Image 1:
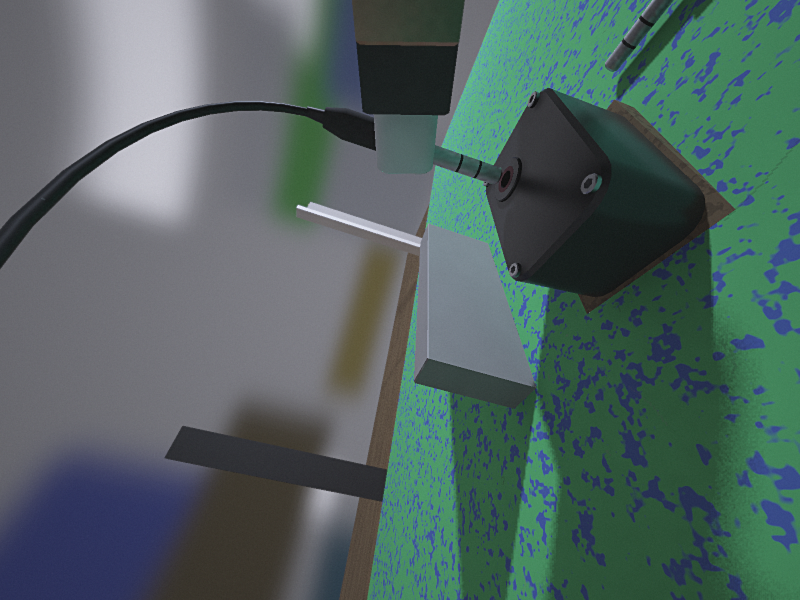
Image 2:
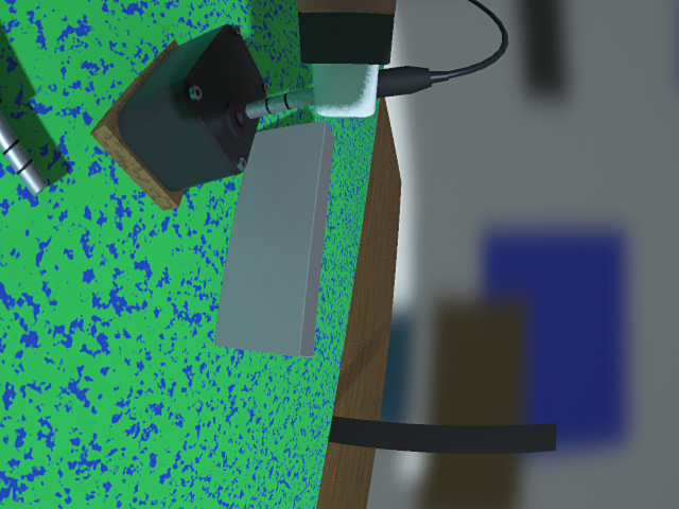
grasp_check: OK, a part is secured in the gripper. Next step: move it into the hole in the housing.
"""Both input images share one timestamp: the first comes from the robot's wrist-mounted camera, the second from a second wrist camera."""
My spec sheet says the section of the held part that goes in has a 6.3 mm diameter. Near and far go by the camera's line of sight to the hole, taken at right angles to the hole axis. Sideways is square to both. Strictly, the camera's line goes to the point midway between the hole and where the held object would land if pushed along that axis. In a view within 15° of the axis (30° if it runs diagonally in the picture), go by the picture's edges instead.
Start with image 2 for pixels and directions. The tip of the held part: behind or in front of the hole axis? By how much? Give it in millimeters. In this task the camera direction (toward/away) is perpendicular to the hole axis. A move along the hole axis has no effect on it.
1.0 mm behind
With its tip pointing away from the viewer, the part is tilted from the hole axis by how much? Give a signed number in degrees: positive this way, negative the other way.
+4
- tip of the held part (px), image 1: (499, 177)
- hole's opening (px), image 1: (505, 179)
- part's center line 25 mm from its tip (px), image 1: (438, 156)
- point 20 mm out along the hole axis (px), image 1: (459, 165)
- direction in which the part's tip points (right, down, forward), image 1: [0.96, 0.23, 0.17]
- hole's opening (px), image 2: (239, 118)
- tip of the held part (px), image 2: (248, 111)
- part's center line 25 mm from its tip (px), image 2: (309, 96)
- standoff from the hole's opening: 3.8 mm
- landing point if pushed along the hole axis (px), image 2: (239, 114)
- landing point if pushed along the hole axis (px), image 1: (507, 179)
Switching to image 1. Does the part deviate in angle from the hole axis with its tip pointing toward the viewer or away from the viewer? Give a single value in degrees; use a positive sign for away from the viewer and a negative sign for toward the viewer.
-4
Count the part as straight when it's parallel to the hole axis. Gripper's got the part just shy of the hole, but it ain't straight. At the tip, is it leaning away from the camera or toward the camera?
Toward
